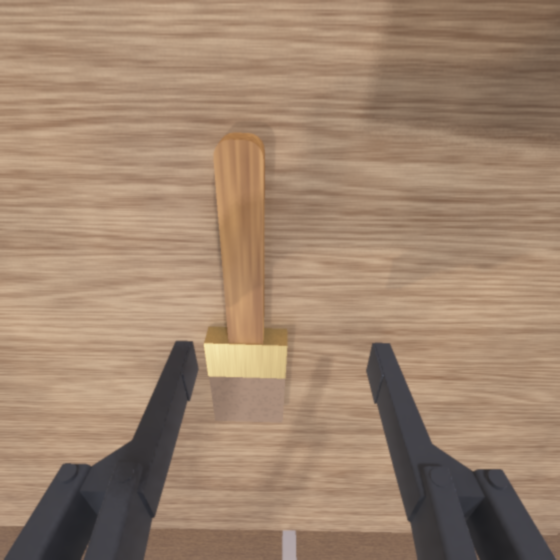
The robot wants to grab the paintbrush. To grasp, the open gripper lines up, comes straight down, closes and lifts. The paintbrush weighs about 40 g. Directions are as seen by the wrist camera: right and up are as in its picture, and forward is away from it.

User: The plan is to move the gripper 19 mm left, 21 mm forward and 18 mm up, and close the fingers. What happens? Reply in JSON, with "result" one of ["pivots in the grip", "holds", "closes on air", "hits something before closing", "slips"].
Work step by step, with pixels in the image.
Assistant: Open fingertips: [166, 307] and [315, 309]
Their height above the table: 15 mm
Way in: clear.
Between the pads: nothing. They close 3 mm short of it.
Answer: {"result": "closes on air"}

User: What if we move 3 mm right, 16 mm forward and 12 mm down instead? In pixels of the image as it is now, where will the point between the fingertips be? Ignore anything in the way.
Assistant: [288, 373]

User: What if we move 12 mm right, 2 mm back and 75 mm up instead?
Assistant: [312, 170]
